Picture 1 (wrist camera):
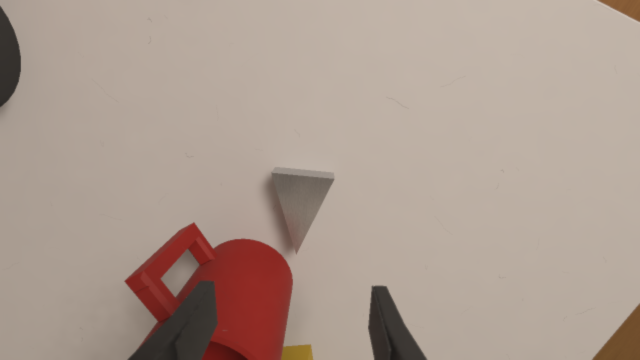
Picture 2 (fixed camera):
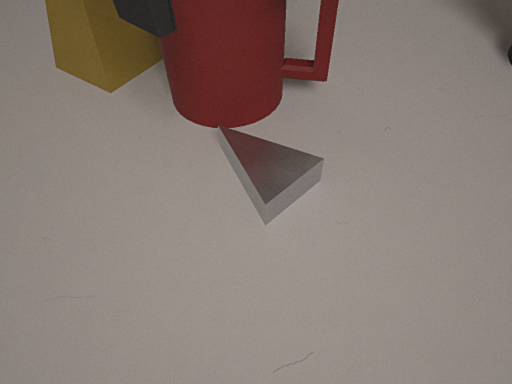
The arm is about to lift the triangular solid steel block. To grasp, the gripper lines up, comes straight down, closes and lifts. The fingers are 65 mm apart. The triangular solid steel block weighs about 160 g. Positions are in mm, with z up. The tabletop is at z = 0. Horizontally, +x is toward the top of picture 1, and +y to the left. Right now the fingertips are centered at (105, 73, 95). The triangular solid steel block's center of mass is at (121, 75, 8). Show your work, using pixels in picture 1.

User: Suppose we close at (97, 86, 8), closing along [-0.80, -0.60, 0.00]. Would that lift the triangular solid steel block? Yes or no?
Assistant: Open fingertips: (258, 197) and (314, 263)
Their height above the table: 8 mm
Way in: clear.
The fingers overlap it by 8 mm from their tips.
Width at the pads: 19 mm
Once gripped, the pads press on it about 20° from head-on.
Weight: about 160 g
Center of mass: (301, 199), 25 mm horizontally from the middle of where it's gripped
The pads can hold that.
Answer: Yes
